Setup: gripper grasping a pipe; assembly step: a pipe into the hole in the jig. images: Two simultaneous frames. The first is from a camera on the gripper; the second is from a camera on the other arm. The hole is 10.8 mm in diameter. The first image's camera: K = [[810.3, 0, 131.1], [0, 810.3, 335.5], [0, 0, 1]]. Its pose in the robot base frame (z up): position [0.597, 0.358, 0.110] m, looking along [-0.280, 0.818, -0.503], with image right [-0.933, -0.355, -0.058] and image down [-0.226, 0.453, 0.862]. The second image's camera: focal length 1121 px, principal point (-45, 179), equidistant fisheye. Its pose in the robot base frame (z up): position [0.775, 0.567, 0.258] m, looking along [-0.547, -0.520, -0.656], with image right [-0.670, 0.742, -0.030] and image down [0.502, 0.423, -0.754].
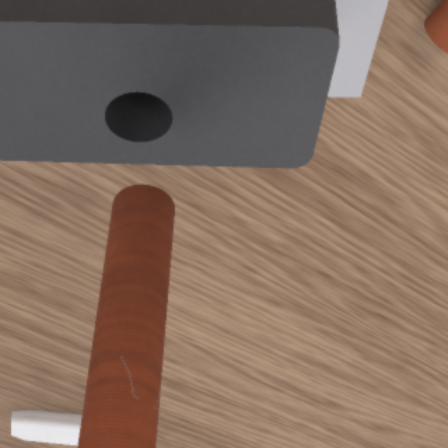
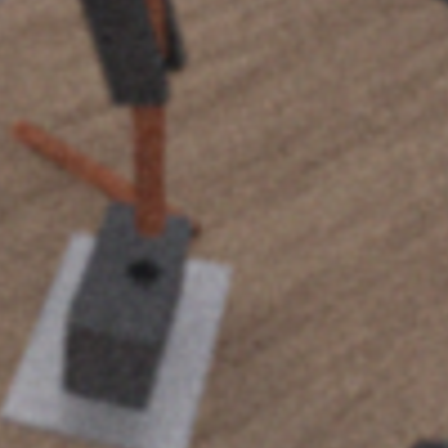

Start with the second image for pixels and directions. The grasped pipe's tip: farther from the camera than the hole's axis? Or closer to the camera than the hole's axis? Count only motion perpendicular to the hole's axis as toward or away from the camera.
Farther
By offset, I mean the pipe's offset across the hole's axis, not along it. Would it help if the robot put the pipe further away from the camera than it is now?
No
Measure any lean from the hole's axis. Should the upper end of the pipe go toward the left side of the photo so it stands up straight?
No
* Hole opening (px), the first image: (138, 118)
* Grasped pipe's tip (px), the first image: (143, 207)
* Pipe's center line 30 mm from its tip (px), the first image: (124, 377)
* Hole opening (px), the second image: (143, 272)
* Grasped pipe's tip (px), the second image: (151, 226)
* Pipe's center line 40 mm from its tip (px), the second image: (148, 118)
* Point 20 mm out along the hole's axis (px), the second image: (149, 224)
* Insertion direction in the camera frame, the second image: [0.03, 0.75, 0.66]
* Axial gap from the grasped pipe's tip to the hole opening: 17.7 mm
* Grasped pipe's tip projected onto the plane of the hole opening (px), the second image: (145, 268)
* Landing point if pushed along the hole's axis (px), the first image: (149, 120)
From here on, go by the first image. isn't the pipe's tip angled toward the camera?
no
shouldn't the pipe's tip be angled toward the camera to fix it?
yes
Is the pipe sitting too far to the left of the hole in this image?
No
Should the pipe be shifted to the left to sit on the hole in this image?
Yes
